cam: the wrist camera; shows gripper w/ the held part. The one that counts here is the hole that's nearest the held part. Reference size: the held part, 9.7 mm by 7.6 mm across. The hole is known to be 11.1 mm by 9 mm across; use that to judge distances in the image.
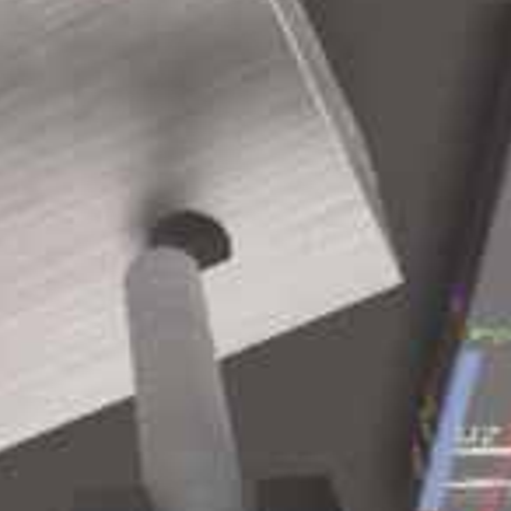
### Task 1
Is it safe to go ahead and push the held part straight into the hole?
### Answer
Not yet. Tilt the held part's back end 5° to the left and 4° nearer to the camera, pivoting on its tip. Turn it 22° anticlockwise, as seen from its back end. Shift the held part 3 mm to the right and 1 mm nearer to the camera. Then guide it straight in.
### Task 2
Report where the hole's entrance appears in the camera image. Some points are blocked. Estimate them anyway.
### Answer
(188, 250)
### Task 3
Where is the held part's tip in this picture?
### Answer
(162, 281)
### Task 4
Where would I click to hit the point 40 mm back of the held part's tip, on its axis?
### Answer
(191, 478)
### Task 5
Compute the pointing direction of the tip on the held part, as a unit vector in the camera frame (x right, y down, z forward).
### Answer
[-0.06, -0.56, 0.82]
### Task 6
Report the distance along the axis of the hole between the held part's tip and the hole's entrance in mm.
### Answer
8 mm
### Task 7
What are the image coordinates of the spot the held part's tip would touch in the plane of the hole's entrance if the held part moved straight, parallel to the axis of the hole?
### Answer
(162, 255)
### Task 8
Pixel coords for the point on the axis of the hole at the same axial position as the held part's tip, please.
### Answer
(188, 276)
